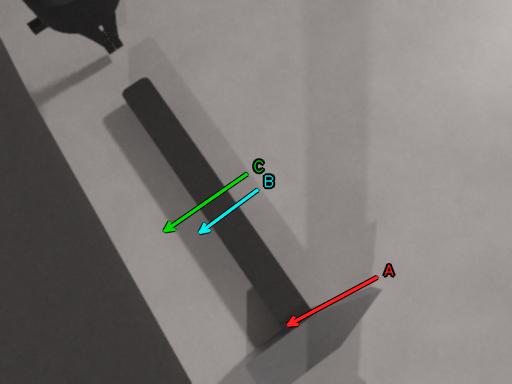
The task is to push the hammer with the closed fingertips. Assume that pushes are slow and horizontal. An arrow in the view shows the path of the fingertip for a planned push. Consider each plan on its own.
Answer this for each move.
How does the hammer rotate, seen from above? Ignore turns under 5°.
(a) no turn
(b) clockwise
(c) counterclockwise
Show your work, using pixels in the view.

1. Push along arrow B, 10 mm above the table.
Center of mass: [294, 323]
Path: [257, 190] to [200, 232]
Looking along the push, its line passes 109 mm right of the center of mass.
Pushing on the right turns it counterclockwise.
Answer: c

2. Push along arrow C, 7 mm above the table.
Center of mass: [294, 323]
Path: [246, 174] to [165, 230]
Looking along the push, its line passes 128 mm right of the center of mass.
Pushing on the right turns it counterclockwise.
Answer: c
